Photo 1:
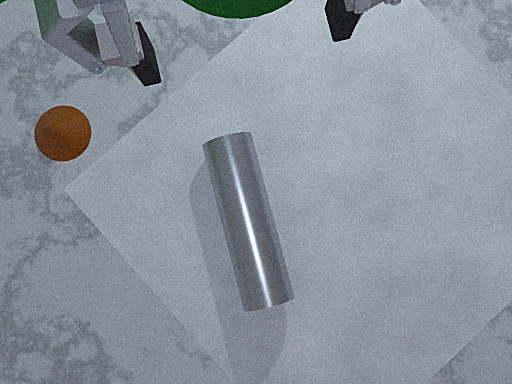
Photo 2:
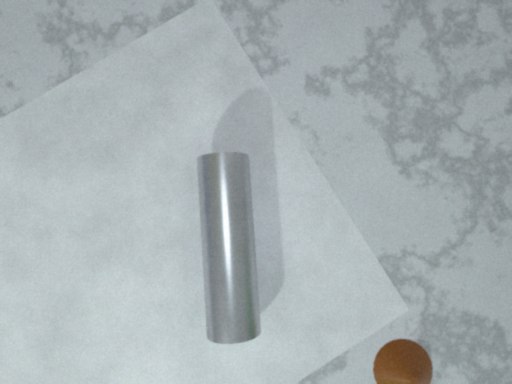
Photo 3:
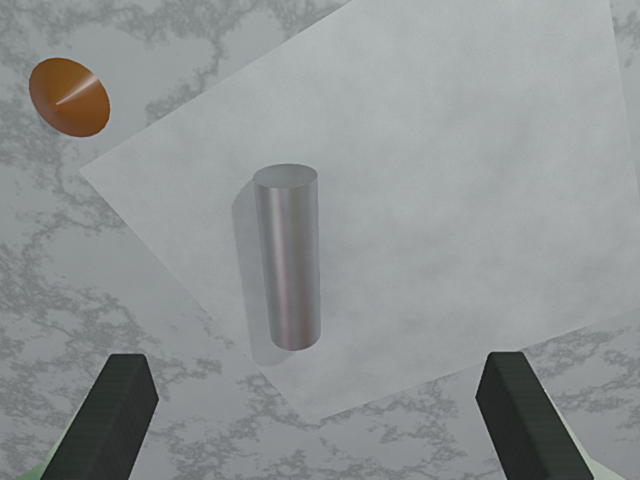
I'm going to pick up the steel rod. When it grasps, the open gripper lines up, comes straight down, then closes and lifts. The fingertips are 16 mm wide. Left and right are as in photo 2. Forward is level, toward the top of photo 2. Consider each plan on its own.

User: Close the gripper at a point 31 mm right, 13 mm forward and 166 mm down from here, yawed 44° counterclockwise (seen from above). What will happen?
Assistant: It slips out as the fingers close.

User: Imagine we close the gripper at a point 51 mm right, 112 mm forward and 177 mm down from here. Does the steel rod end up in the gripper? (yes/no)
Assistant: no

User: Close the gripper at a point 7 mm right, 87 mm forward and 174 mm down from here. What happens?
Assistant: It's held firmly, and lifts cleanly.
